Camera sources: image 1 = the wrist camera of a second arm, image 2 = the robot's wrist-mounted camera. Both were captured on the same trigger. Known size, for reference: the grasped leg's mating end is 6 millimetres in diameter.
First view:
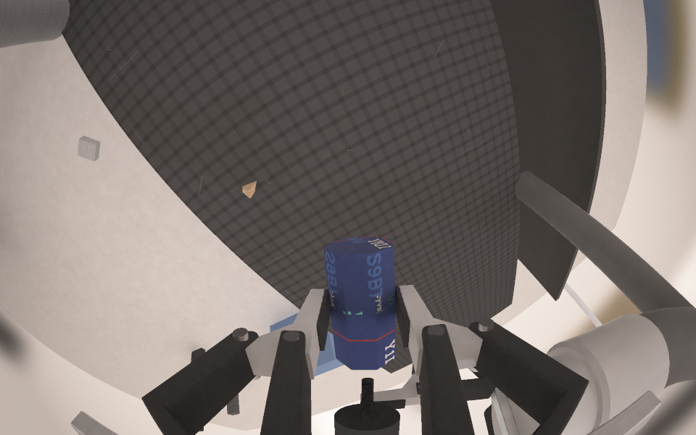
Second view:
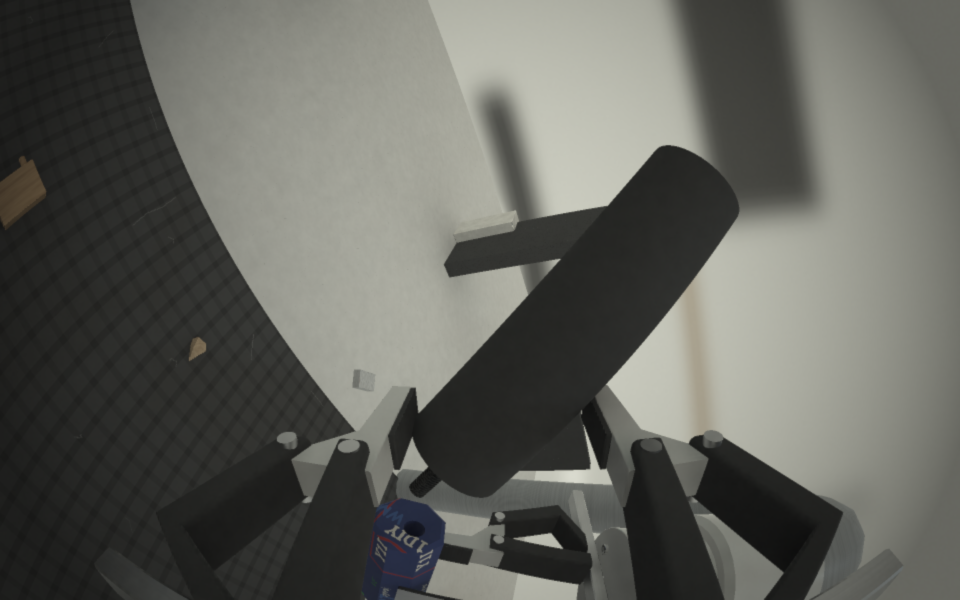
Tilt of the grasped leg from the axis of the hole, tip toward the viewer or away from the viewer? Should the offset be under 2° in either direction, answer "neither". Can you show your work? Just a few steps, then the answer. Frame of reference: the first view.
Tip at (367, 379)
30 mm back along its center line: (366, 431)
If it were straight, that would be at (369, 416)
The difference has a component of 17.8 px toward the viewer
At about 1.42 px/mm, that's 17.8 / 1.42 = 12.5 mm
Its rear end leans asin(12.5 / 30) = 25° that way, so its tip points away from the viewer
So: Away

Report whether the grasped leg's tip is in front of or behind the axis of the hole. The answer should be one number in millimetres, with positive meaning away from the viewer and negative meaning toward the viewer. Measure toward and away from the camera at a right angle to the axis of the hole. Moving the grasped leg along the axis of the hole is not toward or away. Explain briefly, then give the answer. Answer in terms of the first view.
The first view: tip at (367, 379), hole at (371, 356)
The second view: tip at (416, 490), hole at (414, 528)
Let g be the gap along the axis, d the offset away from the first view's camera, and s the offset to the right in the first view
s ≈ -2.1 mm
In the first view it looks 11.1 mm out along the axis: 0.78 g - 0.63 d - 0.01 s = 11.1
In the second view it looks -2.5 mm across the axis (right is positive): -1.0 d - 0.03 s = -2.5
Solving: g = 16.3 mm, d = 2.6 mm
So: +2.6

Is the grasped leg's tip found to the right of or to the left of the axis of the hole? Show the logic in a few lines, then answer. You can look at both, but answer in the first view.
Tip at (367, 379), hole at (371, 356)
Gap along the axis ≈ 16.3 mm
Pushed straight in, it lands at (366, 353)
Its miss has a component of 4.9 px to the left
Scale that way ≈ 2.3 px/mm
Offset = 4.9 / 2.3 = 2.1 mm
So: Left

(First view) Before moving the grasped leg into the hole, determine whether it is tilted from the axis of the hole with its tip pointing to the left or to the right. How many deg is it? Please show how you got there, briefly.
Tip at (367, 379)
30 mm back along its center line: (366, 431)
If it were straight, that would be at (369, 416)
The difference has a component of 3.1 px to the left
At about 1.96 px/mm, that's 3.1 / 1.96 = 1.6 mm
Its rear end leans asin(1.6 / 30) = 3° that way, so its tip points to the right
So: 3° right

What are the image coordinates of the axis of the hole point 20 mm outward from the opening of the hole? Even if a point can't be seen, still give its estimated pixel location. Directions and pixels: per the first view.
(372, 387)

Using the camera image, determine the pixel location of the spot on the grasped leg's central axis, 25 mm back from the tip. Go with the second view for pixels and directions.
(467, 443)

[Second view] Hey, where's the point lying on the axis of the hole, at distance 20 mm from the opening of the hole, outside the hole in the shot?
(425, 489)

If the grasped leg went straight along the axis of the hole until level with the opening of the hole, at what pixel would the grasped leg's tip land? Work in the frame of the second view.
(408, 522)
